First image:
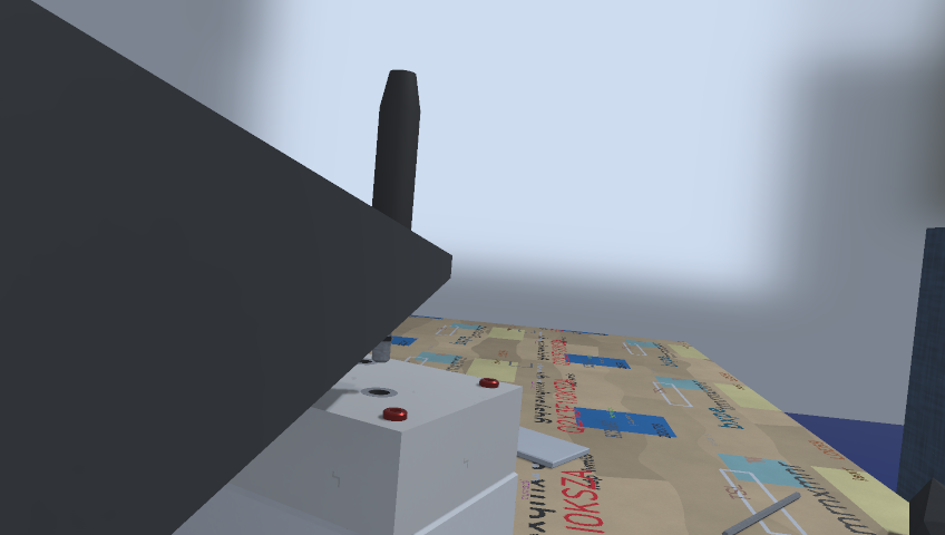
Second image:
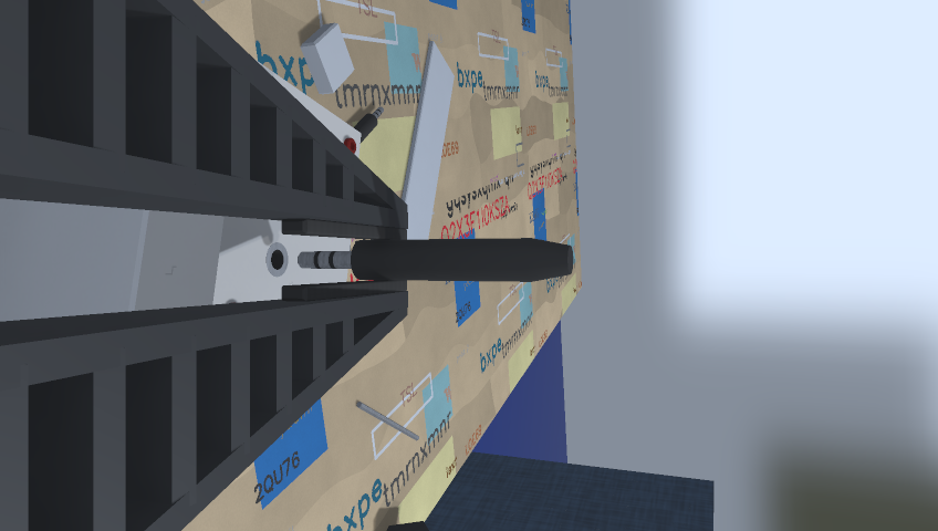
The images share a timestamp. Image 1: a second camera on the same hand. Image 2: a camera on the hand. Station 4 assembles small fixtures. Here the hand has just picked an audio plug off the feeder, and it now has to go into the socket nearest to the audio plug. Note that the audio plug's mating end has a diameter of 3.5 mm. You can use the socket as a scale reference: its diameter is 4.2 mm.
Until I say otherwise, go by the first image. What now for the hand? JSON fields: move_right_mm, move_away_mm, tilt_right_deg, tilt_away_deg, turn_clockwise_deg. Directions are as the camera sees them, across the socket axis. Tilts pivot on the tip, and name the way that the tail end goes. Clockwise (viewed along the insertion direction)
{"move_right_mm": 0.2, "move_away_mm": 0.4, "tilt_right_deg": 0, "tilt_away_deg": -1, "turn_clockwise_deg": 0}
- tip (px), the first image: (380, 361)
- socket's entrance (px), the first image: (379, 392)
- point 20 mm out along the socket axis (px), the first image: (387, 290)
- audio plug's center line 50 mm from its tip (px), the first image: (400, 103)
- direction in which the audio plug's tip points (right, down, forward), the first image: [-0.08, 1.00, 0.03]
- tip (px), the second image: (300, 259)
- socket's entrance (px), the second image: (277, 259)
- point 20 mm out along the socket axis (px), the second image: (360, 260)
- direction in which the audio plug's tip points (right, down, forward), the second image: [-0.94, 0.00, 0.34]
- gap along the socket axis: 6.2 mm
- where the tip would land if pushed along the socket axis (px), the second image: (275, 259)
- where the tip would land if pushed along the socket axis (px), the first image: (378, 392)
